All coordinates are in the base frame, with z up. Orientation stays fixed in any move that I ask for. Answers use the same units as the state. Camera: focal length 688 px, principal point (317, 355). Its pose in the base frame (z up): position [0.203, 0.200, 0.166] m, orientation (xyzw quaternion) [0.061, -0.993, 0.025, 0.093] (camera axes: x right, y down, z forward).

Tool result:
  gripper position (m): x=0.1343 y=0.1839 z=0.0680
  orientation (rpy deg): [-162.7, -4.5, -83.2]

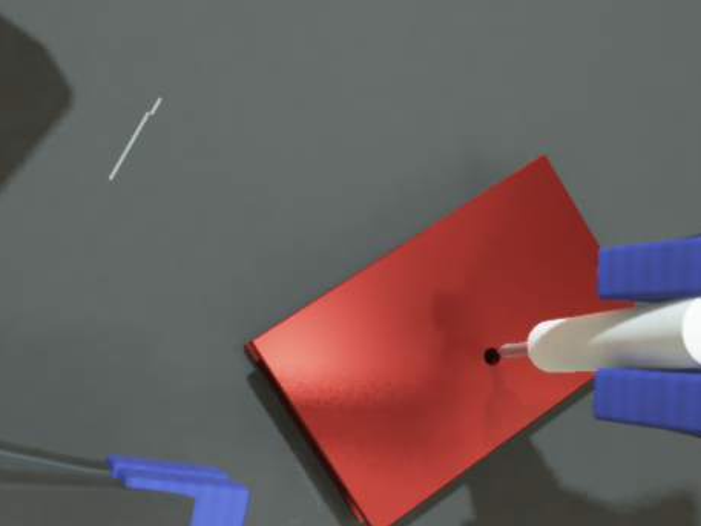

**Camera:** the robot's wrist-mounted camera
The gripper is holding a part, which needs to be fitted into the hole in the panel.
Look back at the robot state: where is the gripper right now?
x=0.1343 y=0.1839 z=0.0680

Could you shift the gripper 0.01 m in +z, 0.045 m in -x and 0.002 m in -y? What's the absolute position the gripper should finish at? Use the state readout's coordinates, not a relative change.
x=0.0893 y=0.1819 z=0.0780
